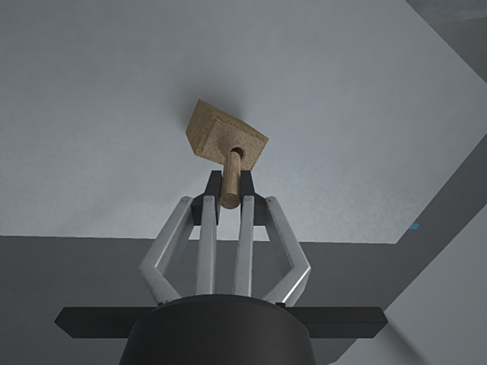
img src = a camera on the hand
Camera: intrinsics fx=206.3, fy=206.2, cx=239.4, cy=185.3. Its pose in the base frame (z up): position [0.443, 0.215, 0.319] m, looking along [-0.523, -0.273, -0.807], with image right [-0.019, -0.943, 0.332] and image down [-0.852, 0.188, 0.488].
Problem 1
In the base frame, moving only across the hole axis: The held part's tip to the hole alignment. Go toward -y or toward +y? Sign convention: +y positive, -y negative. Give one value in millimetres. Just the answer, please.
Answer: -7.9
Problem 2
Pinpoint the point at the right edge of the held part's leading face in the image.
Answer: [240, 158]
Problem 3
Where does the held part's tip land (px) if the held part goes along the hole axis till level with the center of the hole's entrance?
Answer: [229, 154]
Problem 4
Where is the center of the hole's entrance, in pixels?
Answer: [236, 155]
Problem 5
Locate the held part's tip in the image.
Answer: [232, 158]
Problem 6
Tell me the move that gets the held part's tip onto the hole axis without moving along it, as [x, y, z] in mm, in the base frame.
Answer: [-1.8, -7.9, 0.0]
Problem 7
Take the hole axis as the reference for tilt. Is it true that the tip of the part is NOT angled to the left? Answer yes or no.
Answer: yes
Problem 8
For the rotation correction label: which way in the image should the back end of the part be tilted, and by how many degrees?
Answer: Right, 19.3°
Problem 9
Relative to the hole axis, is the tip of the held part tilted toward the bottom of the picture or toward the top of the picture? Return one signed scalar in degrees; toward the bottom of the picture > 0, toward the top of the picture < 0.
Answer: -4.2
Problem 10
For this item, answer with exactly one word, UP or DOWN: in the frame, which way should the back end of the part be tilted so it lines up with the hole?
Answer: UP
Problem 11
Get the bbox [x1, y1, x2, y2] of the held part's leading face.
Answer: [224, 151, 240, 165]
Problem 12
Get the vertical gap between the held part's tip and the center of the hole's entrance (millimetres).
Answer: 10.3 mm
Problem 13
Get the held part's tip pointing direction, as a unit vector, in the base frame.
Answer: [0.07, -0.33, -0.94]
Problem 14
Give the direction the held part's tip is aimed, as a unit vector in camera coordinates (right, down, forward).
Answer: [0.00, -0.58, 0.82]
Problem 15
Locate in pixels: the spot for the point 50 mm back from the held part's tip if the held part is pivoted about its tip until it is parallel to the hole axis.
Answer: [252, 183]
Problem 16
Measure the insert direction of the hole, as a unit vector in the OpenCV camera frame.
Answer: [-0.33, -0.49, 0.81]
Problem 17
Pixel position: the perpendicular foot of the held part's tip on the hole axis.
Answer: [240, 159]
